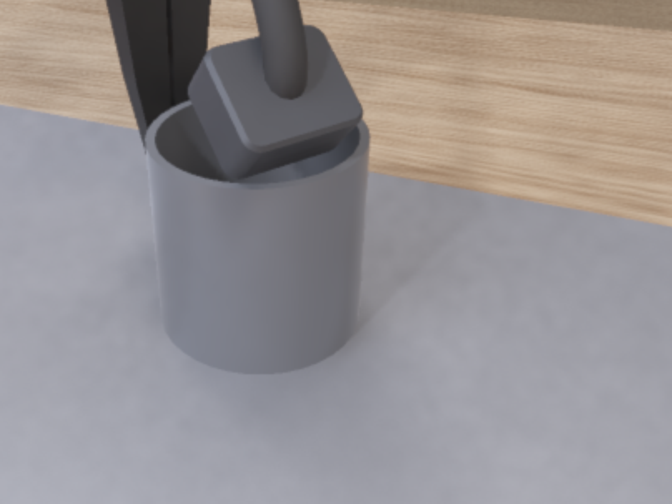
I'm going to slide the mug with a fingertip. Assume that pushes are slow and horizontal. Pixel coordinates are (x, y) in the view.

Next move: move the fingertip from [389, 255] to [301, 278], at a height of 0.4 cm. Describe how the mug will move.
It slides along with almost no turn.
